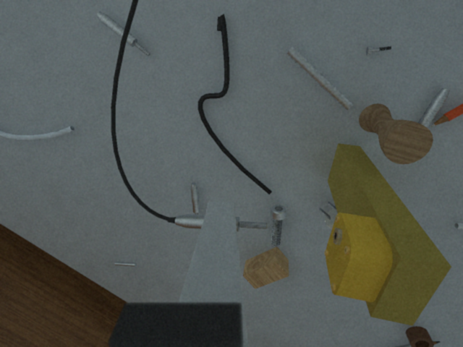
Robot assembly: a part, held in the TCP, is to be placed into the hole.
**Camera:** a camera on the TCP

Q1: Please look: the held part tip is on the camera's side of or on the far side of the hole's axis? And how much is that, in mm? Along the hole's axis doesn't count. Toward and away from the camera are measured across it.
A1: 0 mm
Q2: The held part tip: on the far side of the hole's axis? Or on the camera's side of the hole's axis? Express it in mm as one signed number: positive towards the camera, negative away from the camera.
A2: 0
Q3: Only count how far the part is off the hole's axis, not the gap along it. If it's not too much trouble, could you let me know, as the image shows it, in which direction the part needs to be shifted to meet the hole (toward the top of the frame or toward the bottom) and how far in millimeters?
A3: Toward the top of the frame, 1 mm
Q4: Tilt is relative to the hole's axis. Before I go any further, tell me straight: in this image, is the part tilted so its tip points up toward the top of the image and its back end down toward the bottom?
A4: Yes
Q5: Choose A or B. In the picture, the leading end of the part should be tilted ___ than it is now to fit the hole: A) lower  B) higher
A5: A
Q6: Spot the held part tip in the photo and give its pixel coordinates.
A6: (267, 225)
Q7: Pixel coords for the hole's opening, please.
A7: (335, 235)
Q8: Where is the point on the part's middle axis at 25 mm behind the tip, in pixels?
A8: (228, 223)
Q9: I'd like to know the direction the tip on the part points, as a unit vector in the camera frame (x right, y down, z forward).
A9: [0.99, 0.03, -0.16]
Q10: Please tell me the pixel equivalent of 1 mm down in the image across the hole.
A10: 1.7
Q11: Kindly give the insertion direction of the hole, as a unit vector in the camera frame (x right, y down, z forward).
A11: [0.98, 0.14, -0.14]
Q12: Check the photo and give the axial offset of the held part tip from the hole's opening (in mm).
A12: 41
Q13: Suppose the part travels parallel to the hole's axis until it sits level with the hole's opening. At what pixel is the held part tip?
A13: (335, 237)
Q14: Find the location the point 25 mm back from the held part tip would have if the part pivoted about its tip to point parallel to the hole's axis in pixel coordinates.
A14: (228, 219)
